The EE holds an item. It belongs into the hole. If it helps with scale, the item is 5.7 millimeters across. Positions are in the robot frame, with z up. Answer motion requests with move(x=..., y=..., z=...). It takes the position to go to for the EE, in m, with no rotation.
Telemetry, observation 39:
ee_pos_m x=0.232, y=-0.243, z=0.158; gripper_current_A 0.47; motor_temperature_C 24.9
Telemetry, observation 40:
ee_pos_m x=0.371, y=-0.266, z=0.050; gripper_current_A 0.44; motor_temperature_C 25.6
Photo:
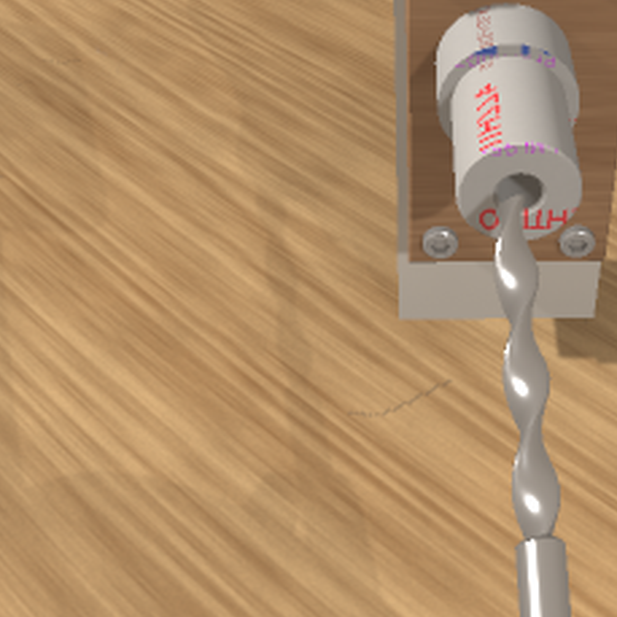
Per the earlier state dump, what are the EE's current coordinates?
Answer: x=0.371, y=-0.266, z=0.050
